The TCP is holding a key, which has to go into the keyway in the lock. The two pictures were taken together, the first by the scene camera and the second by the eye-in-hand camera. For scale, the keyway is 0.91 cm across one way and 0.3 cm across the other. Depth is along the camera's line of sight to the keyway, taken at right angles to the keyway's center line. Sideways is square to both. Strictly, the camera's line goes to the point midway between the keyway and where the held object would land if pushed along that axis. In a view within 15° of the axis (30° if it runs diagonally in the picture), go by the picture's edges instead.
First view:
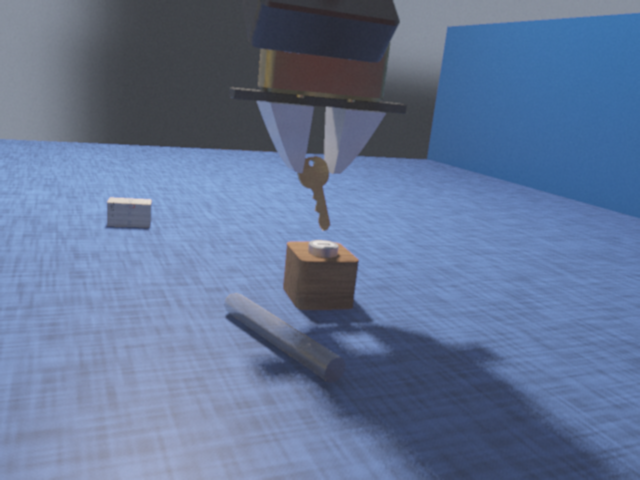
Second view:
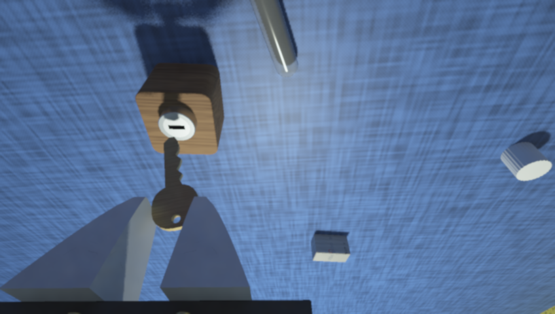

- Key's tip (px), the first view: [325, 230]
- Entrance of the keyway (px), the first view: [323, 244]
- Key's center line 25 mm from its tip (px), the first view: [317, 194]
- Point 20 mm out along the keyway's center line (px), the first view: [326, 215]
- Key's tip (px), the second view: [172, 138]
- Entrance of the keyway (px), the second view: [176, 127]
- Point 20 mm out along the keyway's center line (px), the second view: [166, 151]
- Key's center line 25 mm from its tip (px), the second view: [174, 179]
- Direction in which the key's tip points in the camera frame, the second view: [-0.23, -0.84, 0.50]
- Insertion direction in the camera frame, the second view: [-0.01, -0.69, 0.72]
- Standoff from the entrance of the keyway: 9.5 mm
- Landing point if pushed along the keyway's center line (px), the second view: [176, 127]
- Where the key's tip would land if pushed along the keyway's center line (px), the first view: [323, 244]
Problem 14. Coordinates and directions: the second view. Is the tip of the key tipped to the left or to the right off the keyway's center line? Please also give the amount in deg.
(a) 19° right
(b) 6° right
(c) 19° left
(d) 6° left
c
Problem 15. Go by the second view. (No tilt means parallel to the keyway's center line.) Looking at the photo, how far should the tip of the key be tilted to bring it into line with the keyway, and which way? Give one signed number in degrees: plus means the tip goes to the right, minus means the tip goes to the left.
19°
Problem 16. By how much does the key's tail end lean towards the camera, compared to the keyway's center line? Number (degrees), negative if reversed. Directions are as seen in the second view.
-7
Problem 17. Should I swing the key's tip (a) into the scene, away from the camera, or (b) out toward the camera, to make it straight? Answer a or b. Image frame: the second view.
a
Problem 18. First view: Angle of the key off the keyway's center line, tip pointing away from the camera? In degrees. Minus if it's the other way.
-10
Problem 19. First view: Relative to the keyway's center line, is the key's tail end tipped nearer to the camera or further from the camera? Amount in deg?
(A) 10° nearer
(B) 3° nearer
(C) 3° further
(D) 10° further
D
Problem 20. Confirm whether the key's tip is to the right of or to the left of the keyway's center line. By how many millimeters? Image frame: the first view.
0.0 mm
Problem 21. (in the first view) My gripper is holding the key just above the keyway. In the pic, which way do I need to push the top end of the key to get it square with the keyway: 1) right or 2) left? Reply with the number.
1
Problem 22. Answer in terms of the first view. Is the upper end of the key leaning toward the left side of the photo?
Yes
